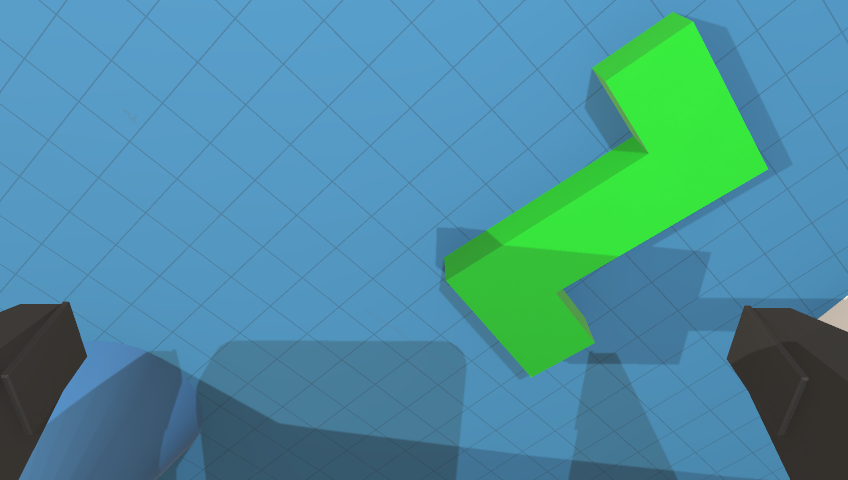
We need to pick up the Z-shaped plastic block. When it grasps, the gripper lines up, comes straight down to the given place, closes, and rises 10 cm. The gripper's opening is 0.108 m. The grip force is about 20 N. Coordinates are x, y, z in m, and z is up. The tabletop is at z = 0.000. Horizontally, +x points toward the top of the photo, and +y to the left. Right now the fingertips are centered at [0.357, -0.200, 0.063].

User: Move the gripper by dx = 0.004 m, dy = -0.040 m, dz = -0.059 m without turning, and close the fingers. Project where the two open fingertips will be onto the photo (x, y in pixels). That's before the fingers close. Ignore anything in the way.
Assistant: [354, 165] and [792, 169]

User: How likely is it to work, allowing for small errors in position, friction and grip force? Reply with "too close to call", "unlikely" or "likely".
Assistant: likely

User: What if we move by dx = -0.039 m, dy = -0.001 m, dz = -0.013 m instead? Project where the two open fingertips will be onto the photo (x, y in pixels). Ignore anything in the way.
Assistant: [162, 439] and [665, 440]

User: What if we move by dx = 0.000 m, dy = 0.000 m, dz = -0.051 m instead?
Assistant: [181, 195] and [638, 199]
